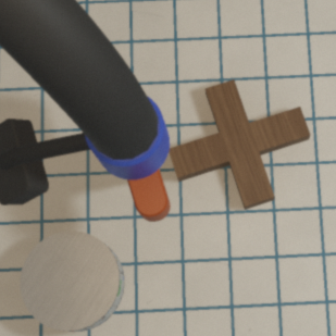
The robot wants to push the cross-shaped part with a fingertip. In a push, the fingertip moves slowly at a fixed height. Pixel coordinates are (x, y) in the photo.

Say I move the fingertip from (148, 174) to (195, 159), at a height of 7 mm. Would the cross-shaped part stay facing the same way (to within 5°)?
Yes
